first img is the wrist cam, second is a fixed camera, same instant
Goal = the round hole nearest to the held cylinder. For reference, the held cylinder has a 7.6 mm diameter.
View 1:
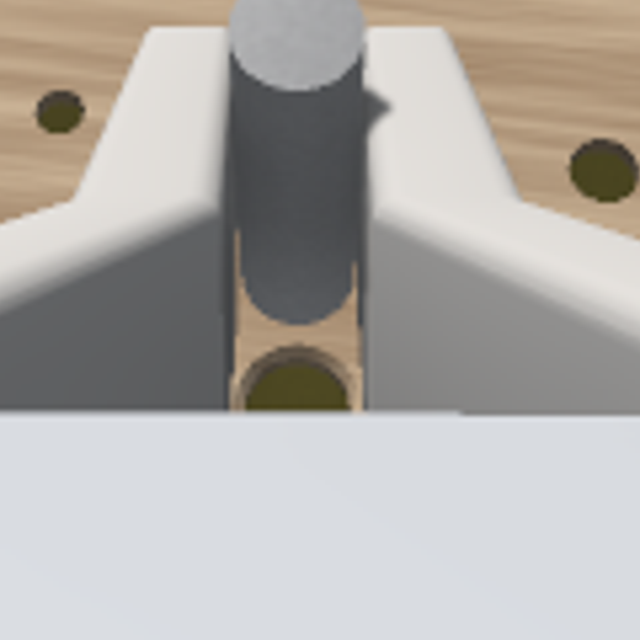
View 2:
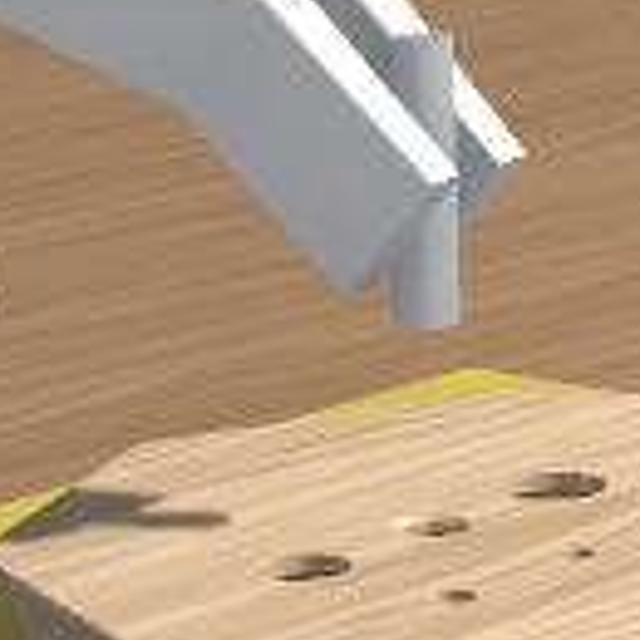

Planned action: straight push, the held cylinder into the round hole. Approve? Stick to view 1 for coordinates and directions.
Yes. It's lined up and straight, so slide it straight in.
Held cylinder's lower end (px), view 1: [298, 270]
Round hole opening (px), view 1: [297, 405]
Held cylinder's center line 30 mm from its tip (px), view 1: [296, 46]
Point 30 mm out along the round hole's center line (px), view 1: [297, 232]
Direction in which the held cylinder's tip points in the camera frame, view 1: [0.01, 0.60, 0.80]
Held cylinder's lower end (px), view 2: [426, 322]
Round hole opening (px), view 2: [430, 525]
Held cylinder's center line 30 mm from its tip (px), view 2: [419, 54]
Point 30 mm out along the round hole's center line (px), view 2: [424, 267]
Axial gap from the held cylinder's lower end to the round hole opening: 24 mm
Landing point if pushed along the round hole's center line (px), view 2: [431, 525]
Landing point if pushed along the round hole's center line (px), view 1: [298, 403]
